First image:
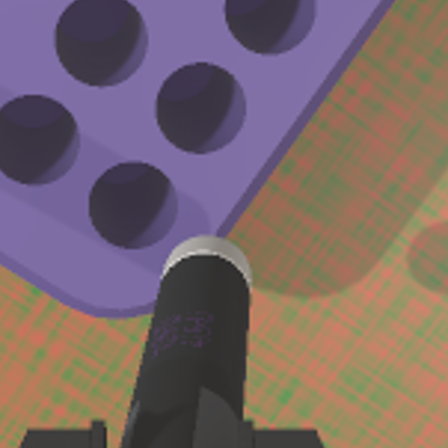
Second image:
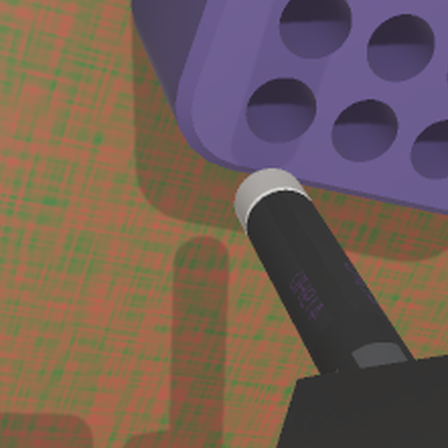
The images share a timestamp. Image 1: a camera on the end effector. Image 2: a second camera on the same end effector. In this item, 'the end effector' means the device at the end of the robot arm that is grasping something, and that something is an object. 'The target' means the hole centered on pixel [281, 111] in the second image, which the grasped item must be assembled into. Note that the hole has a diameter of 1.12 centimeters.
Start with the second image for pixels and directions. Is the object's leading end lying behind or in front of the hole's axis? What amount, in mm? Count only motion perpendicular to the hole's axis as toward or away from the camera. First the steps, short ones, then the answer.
The second image: leading end at (267, 198), hole at (281, 111)
The first image: leading end at (207, 276), hole at (133, 205)
Let g be the gap along the axis, d the offset away from the second image's camera, and s the offset to the right in the second image
s ≈ -8.1 mm
In the second image it looks 10.4 mm out along the axis: 0.53 g + 0.85 d + 0.03 s = 10.4
In the first image it looks 6.6 mm across the axis (right is positive): 1.0 d + 0.06 s = 6.6
Solving: g = 8.7 mm, d = 7.1 mm
=> Behind, 7.1 mm
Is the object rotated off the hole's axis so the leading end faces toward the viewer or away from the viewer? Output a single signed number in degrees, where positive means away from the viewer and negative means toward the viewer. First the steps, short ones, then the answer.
Leading end at (267, 198)
30 mm back along its center line: (320, 288)
If it were straight, that would be at (325, 314)
The difference has a component of 24.2 px toward the viewer
At about 5.67 px/mm, that's 24.2 / 5.67 = 4.3 mm
Its tail end leans asin(4.3 / 30) = 8° that way, so its leading end points away from the viewer
=> 8
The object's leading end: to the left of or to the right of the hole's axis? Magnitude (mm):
Left, 8.1 mm
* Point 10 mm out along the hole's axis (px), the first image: (138, 226)
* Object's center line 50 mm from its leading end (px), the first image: (185, 422)
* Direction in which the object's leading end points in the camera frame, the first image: [0.03, -0.34, 0.94]
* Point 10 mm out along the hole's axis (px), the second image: (299, 143)
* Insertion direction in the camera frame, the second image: [-0.36, -0.62, 0.70]
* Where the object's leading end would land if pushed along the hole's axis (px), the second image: (253, 170)
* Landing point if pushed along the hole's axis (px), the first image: (200, 256)
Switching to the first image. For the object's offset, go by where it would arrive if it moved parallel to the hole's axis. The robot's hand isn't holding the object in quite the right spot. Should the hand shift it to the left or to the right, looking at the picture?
It should shift it to the left.
